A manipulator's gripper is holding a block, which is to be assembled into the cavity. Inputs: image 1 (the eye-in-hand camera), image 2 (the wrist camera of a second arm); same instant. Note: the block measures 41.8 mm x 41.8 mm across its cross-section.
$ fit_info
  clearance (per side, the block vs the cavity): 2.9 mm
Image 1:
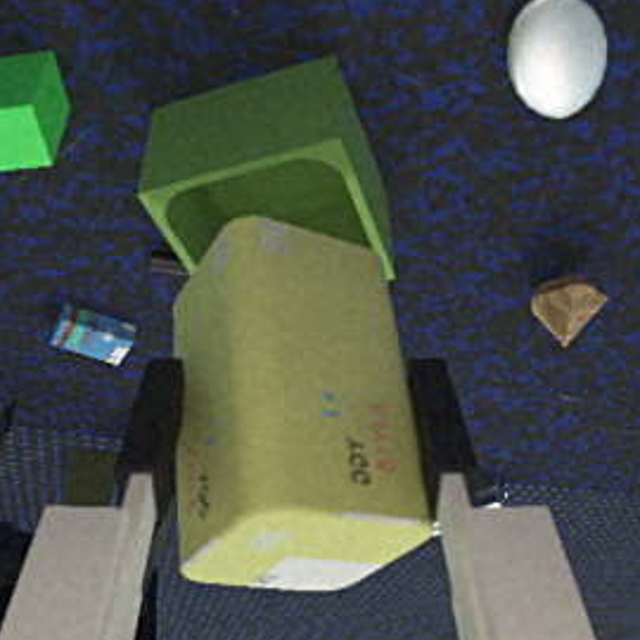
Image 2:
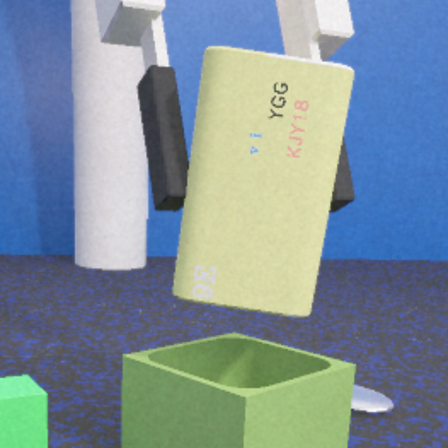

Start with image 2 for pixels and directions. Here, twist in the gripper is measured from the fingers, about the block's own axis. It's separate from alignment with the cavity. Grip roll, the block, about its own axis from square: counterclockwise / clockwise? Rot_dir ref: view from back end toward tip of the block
Clockwise
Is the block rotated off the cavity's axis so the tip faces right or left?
Left
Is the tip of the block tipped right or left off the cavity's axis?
Left
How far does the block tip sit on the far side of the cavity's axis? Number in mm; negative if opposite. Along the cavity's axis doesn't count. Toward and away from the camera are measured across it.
3.8
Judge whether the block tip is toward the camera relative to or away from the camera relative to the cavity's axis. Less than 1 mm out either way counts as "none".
Away
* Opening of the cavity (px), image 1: (272, 237)
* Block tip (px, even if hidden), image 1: (276, 284)
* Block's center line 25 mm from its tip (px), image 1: (285, 371)
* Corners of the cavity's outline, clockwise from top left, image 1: (151, 199), (332, 149), (383, 274), (225, 309)
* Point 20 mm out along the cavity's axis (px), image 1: (271, 296)
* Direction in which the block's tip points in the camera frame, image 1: [-0.10, -0.85, 0.52]
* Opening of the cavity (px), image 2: (239, 360)
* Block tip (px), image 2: (240, 297)
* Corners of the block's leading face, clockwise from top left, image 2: (183, 279), (298, 296), (309, 319), (172, 298)
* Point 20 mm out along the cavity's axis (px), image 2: (243, 298)
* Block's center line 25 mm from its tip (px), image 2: (253, 218)
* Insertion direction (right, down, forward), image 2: [-0.04, 0.96, 0.27]
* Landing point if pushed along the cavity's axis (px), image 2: (237, 356)
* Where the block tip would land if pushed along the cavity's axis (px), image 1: (277, 227)
